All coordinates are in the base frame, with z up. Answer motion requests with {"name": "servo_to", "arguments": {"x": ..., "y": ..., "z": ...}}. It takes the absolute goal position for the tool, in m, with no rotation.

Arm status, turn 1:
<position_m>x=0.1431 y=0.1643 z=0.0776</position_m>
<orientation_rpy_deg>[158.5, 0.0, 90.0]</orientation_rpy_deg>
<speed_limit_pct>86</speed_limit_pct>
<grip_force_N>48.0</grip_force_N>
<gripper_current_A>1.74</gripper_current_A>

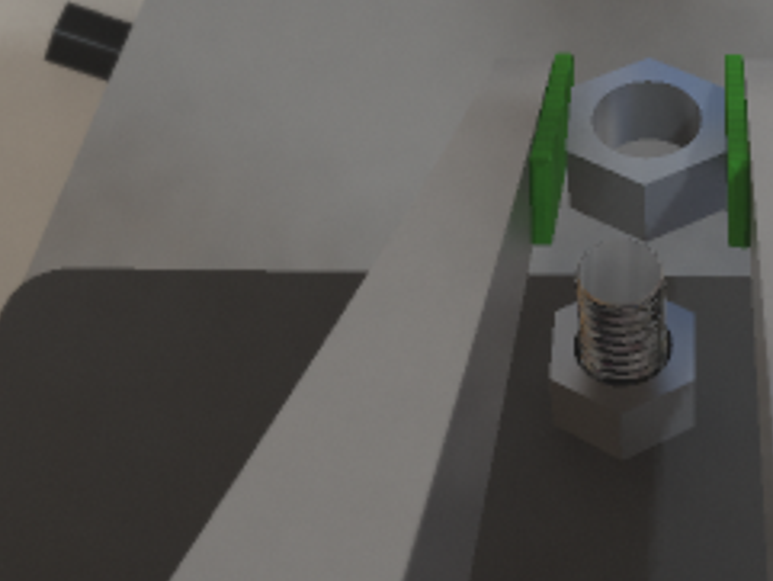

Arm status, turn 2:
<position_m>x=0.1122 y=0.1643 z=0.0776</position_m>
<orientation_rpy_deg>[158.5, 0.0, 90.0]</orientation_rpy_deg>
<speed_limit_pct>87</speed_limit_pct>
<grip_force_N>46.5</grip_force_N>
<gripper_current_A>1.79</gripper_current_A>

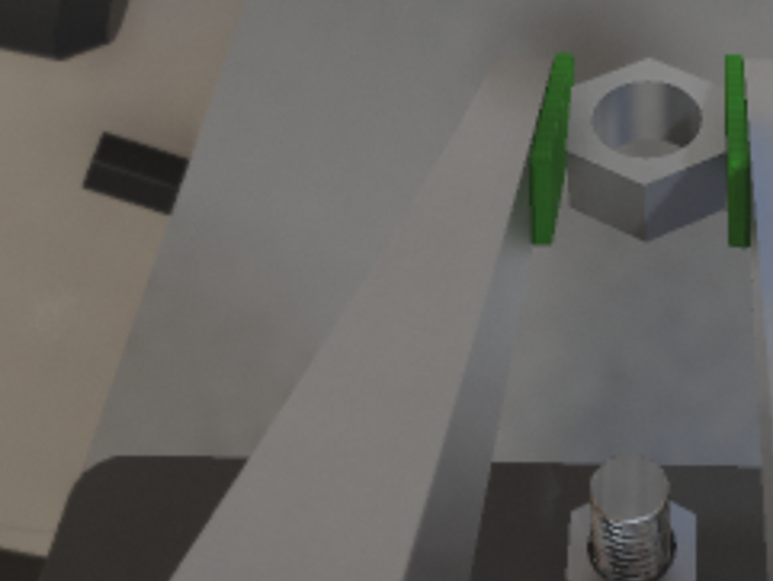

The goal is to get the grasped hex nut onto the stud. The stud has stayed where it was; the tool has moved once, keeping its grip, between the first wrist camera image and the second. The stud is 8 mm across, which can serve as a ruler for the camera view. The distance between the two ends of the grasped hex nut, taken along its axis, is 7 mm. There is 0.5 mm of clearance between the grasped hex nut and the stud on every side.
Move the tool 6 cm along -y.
{"name": "servo_to", "arguments": {"x": 0.1122, "y": 0.1043, "z": 0.0776}}
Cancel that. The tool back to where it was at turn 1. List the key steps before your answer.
Now at x=0.1122 y=0.1643 z=0.0776
Move by x=0.0309 y=0.0000 z=0.0000
x: 0.1122 + 0.0309 = 0.1431
y: 0.1643 + 0.0000 = 0.1643
z: 0.0776 + 0.0000 = 0.0776
Answer: {"name": "servo_to", "arguments": {"x": 0.1431, "y": 0.1643, "z": 0.0776}}
